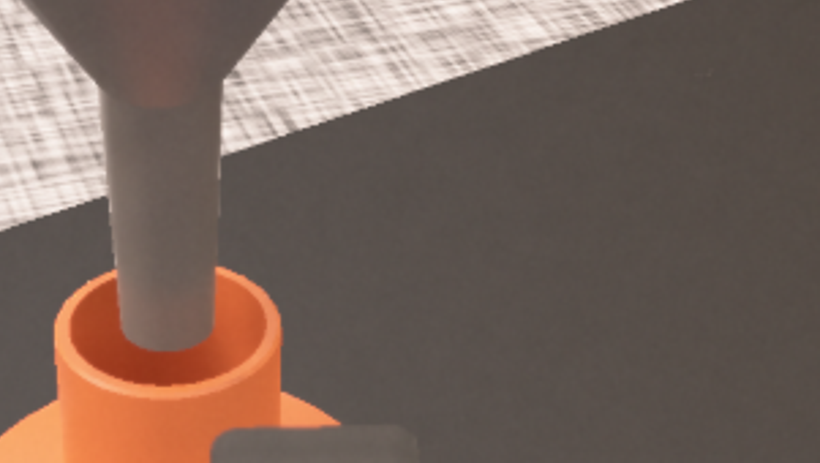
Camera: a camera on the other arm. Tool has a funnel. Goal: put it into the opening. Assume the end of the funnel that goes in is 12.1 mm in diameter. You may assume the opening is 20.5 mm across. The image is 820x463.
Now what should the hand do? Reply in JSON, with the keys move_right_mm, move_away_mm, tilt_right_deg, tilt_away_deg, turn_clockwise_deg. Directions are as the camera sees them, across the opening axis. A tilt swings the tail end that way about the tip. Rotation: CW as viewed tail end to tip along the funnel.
{"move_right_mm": 0.0, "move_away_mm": 0.0, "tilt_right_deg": 0, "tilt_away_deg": 0, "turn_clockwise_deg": 0}
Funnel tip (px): [168, 322]
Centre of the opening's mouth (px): [168, 324]
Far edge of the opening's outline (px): [166, 266]
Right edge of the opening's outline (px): [266, 320]
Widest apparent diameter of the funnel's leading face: 94 px
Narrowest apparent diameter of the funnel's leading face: 56 px
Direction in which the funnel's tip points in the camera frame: [-0.01, 0.82, 0.57]
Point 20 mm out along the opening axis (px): [162, 161]
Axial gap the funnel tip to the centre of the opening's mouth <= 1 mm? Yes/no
Yes
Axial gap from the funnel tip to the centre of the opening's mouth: 0 mm
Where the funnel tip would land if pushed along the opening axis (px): [168, 324]
